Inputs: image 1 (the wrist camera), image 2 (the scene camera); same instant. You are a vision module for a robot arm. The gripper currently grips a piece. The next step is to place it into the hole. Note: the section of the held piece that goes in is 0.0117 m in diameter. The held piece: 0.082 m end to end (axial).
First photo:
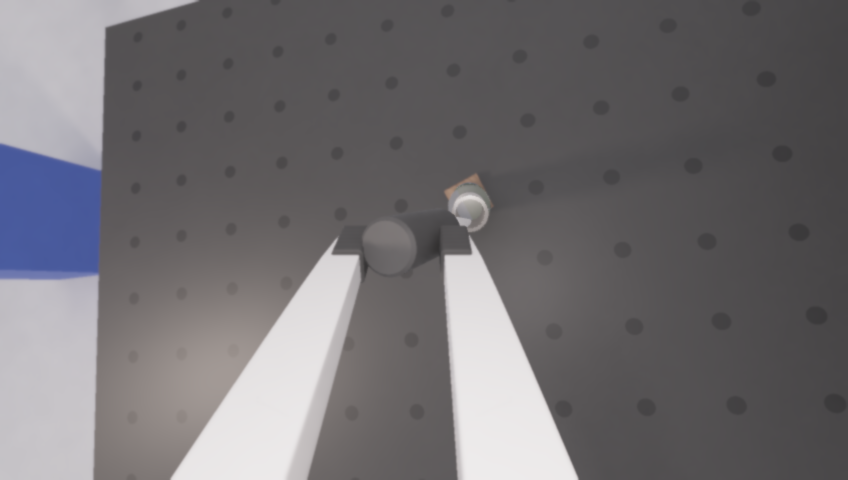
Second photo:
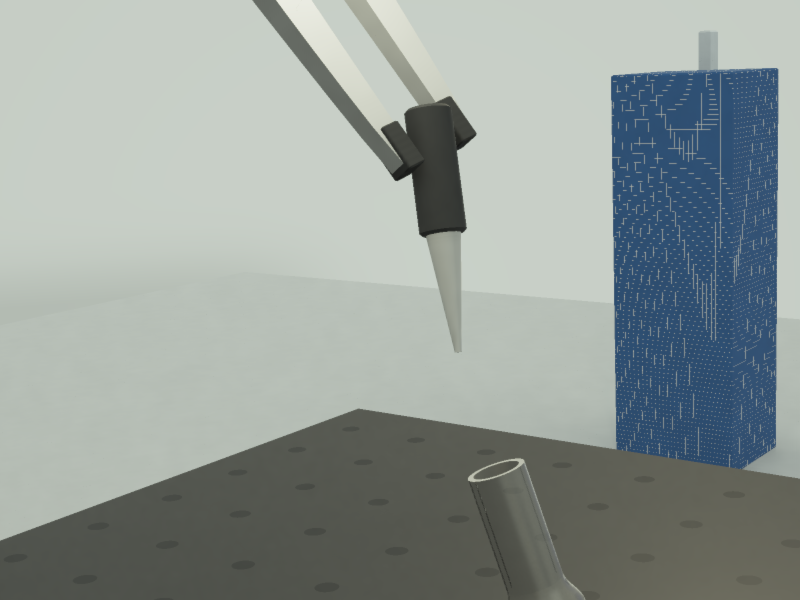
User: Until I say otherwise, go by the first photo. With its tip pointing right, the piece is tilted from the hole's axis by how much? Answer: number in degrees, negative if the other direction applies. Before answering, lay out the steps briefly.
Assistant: Tip at [468, 221]
50 mm back along its center line: [429, 234]
If it were straight, that would be at [469, 239]
The difference has a component of 40.3 px left
At about 3.08 px/mm, that's 40.3 / 3.08 = 13.1 mm
Its tail end leans asin(13.1 / 50) = 15° that way, so its tip points right
Answer: 15
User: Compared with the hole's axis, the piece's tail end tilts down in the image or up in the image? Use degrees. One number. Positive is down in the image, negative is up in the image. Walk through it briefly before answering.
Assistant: Tip at [468, 221]
50 mm back along its center line: [429, 234]
If it were straight, that would be at [469, 239]
The difference has a component of 4.0 px up in the image
At about 3.04 px/mm, that's 4.0 / 3.04 = 1.3 mm
Its tail end leans asin(1.3 / 50) = 1° that way, so its tip points down in the image
Answer: -1
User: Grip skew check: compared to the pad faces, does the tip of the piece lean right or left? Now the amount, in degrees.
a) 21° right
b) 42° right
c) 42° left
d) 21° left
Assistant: a
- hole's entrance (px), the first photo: [470, 213]
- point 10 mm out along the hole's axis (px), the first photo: [470, 215]
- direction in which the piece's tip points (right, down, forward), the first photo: [0.35, -0.12, 0.93]
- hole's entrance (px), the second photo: [496, 470]
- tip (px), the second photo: [458, 352]
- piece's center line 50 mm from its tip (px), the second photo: [439, 202]
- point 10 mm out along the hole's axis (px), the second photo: [486, 441]
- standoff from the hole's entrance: 41.2 mm
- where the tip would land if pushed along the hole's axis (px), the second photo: [498, 468]
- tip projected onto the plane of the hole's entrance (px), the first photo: [468, 212]
